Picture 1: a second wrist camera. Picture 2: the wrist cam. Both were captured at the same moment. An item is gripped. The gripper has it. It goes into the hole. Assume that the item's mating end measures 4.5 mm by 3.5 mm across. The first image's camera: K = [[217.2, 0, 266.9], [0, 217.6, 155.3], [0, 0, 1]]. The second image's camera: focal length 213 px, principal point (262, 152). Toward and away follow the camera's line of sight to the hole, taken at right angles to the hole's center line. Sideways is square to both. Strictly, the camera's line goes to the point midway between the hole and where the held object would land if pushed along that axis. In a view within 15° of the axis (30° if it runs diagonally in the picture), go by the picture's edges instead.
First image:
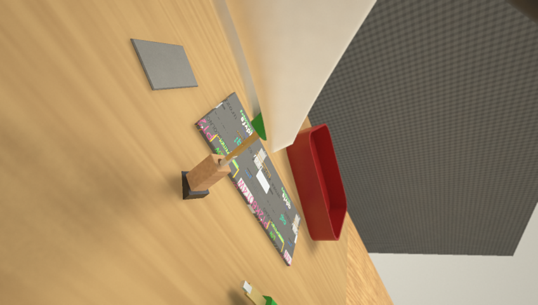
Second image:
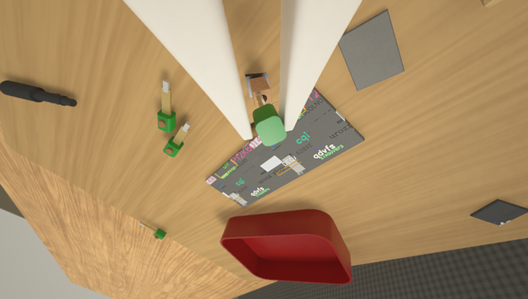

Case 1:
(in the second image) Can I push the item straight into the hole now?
No. Tilt the item's tail end 5° away from the viewer, pivoting on its tip. Turn it 14° clockwise, as seen from its tail end. Shift the item 2.1 mm to the right and 2.3 mm away from the viewer. Then push it straight in.
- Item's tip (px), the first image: (223, 164)
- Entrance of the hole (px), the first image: (221, 162)
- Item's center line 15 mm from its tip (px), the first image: (242, 147)
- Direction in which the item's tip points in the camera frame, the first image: [-0.70, 0.55, 0.46]
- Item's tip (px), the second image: (258, 97)
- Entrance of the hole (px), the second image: (262, 98)
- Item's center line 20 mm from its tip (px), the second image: (263, 110)
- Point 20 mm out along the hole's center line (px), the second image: (268, 114)
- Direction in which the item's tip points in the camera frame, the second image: [-0.13, -0.54, 0.83]
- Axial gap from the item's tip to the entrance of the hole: 1.9 mm
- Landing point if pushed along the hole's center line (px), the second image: (258, 96)
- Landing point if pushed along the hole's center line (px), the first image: (220, 166)
